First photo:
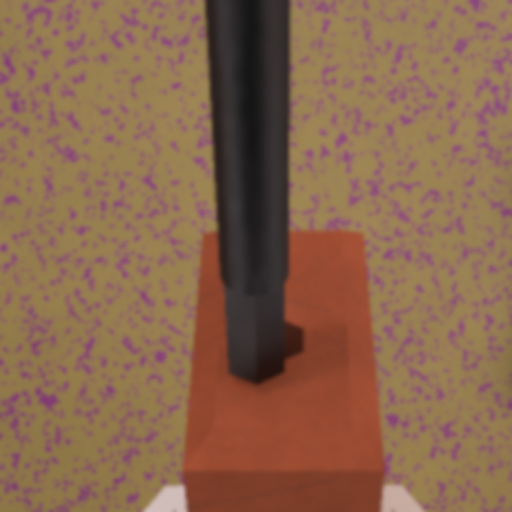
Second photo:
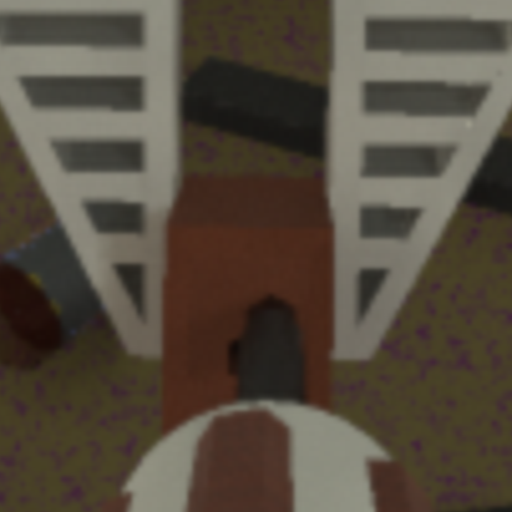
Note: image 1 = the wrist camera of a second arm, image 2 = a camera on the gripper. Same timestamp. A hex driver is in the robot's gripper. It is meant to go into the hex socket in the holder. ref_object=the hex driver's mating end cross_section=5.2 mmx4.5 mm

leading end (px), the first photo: (256, 363)
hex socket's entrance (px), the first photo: (275, 339)
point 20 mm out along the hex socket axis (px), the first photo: (273, 144)
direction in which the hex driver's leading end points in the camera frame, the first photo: [0.00, 0.75, 0.66]
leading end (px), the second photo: (271, 322)
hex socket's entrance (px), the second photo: (254, 358)
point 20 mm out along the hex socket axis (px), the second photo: (252, 398)
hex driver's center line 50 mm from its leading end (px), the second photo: (270, 431)
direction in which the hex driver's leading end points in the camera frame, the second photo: [0.04, -0.04, 1.00]
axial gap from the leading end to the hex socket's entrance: 1 mm
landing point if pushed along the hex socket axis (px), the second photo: (271, 320)
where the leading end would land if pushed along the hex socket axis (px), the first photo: (256, 371)

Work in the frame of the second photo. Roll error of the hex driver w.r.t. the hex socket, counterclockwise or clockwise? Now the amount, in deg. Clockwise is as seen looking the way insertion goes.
counterclockwise, 2°

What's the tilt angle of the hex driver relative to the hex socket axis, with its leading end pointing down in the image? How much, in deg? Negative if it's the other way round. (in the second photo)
0

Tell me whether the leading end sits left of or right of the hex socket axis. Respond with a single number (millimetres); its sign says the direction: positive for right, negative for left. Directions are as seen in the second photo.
2

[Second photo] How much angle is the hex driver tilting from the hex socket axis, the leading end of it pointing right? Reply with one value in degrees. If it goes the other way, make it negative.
0

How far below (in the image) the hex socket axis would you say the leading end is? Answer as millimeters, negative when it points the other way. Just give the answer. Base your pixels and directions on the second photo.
-3
